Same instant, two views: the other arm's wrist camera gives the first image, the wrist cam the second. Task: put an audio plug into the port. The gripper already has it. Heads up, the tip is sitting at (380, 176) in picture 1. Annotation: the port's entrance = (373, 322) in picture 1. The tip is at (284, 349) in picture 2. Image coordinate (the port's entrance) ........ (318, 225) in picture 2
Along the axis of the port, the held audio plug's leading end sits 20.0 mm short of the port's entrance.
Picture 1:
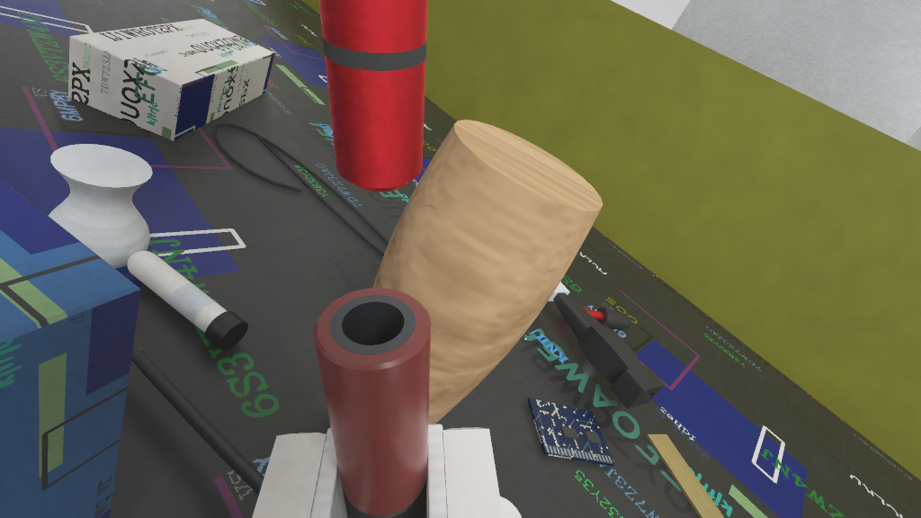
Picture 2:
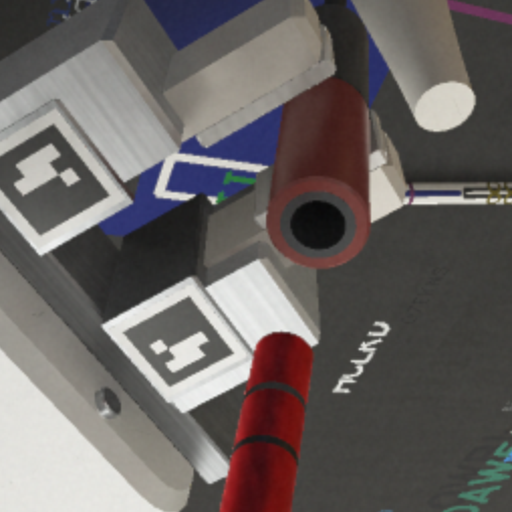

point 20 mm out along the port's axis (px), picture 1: (360, 151)
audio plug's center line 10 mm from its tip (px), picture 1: (375, 36)
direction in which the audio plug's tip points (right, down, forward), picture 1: [-0.08, 0.75, 0.65]
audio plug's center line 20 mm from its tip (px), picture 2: (260, 485)
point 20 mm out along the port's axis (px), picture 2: (311, 319)
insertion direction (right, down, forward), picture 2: [-0.02, -0.60, 0.80]
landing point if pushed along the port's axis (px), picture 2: (294, 253)
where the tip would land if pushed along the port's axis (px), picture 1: (389, 353)
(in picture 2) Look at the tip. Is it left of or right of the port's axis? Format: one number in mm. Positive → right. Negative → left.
-3
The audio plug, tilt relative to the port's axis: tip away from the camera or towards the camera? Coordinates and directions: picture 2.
towards
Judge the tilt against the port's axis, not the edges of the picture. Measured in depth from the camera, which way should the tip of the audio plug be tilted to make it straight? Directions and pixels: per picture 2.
Away from the camera
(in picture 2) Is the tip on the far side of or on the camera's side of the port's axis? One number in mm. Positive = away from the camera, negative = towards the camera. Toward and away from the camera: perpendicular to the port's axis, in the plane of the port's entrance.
+4
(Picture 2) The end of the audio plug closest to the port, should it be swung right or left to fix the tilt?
It should be swung left.
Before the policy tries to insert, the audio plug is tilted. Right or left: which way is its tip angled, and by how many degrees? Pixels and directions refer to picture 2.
Right, 3 degrees
